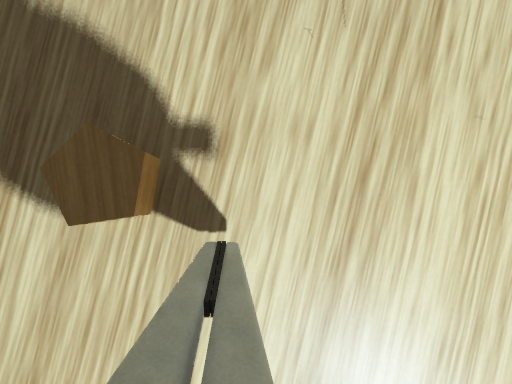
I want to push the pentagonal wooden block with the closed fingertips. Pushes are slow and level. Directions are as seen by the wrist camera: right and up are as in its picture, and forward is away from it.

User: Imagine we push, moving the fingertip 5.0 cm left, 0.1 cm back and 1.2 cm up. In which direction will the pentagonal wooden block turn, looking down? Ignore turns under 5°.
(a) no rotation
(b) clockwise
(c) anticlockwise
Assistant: b
